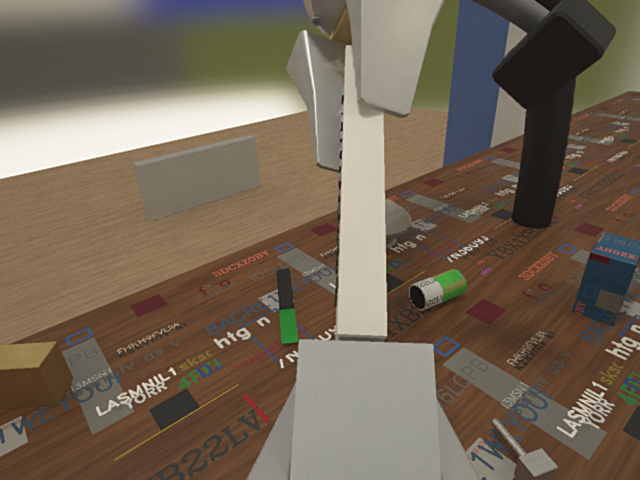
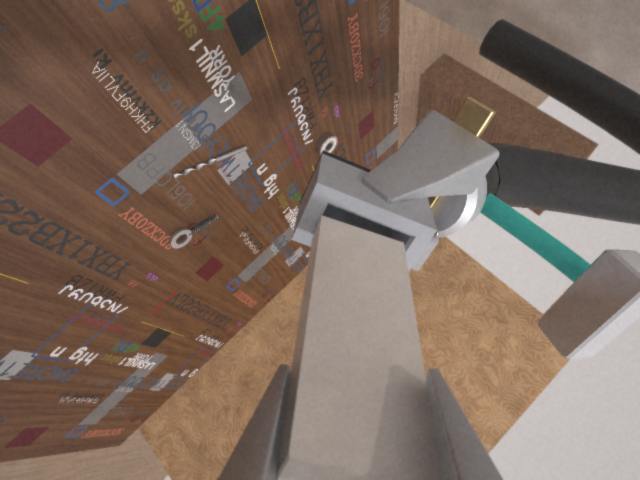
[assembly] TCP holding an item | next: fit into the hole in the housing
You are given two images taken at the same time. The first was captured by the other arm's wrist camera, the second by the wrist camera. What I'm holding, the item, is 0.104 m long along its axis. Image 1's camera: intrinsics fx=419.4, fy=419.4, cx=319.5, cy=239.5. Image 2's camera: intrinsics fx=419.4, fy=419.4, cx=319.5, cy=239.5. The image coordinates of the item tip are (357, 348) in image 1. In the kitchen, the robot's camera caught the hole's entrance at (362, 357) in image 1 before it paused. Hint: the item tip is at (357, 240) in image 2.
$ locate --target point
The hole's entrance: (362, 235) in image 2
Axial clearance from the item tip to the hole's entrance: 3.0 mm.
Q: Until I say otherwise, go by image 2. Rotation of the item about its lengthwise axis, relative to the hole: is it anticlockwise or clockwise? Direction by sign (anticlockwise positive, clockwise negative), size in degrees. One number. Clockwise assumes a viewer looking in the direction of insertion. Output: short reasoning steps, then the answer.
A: Across its leading end, its midline runs from (318, 227) to (396, 252)
Matched to the hole, that would run from (318, 225) to (395, 254)
So it's rolled about 3° anticlockwise
Answer: 3
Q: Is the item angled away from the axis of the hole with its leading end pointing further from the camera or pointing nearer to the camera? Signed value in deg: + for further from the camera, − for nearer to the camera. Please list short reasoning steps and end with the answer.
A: If it were straight, the item would be seen about 34° from end-on
It's seen about 34° from end-on
Its rear end leans 34 - 34 = 0°
Answer: 0
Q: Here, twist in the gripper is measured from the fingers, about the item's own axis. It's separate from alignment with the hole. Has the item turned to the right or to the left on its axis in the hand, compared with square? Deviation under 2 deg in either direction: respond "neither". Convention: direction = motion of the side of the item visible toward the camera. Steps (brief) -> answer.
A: Across its leading end, its midline runs from (318, 227) to (396, 252)
Square in the fingers, that would run from (315, 239) to (400, 240)
So it's rolled about 21° to the right
Answer: Right
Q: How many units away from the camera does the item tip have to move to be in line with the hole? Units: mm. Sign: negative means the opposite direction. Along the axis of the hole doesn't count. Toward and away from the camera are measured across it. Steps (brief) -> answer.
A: Image 2: leading end at (357, 240), hole at (362, 235)
Image 1: leading end at (357, 348), hole at (362, 357)
Let g be the gap along the axis, d the offset away from image 2's camera, and s the offset to the right in image 2
s ≈ -2.2 mm
In image 2 it looks 2.1 mm out along the axis: 0.55 g + 0.83 d + 0.01 s = 2.1
In image 1 it looks 2.8 mm out along the axis: 0.99 g + 0.06 d + 0.12 s = 2.8
Solving: g = 3.1 mm, d = 0.5 mm
Answer: -0.5
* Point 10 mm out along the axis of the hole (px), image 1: (362, 324)
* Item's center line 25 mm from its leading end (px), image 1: (358, 270)
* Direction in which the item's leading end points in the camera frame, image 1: [-0.05, 0.92, -0.39]
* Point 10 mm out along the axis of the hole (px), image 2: (362, 248)
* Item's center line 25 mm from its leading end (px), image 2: (357, 275)
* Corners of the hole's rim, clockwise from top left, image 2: (327, 205), (411, 238), (395, 262), (314, 232)
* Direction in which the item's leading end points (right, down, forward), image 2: [0.07, -0.56, 0.83]
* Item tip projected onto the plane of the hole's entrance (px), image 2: (357, 236)
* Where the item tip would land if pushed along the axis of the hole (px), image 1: (357, 358)
